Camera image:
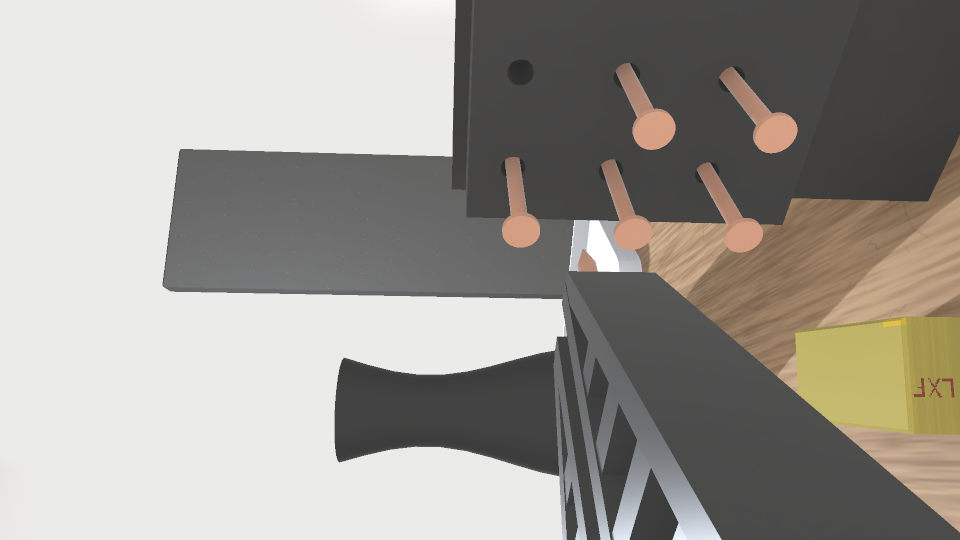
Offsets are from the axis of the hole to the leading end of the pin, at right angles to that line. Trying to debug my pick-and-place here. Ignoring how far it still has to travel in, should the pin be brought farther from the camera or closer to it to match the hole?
Closer

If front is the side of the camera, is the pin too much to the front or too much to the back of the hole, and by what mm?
Too much to the back, 18.1 mm.

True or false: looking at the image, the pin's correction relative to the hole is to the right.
False

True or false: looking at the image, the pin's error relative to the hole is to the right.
True

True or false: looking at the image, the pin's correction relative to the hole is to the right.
False
